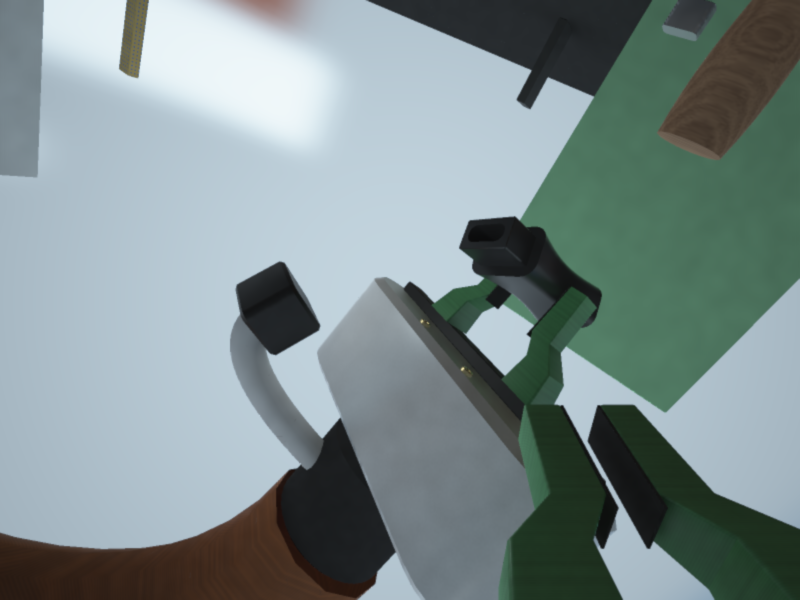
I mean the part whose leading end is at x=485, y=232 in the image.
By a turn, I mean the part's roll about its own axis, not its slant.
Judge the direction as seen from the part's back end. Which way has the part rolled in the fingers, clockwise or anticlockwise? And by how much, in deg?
26° clockwise

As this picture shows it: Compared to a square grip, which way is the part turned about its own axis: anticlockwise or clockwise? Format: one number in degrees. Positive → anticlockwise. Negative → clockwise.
26

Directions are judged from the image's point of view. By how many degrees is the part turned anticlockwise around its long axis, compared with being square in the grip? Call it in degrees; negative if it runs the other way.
26
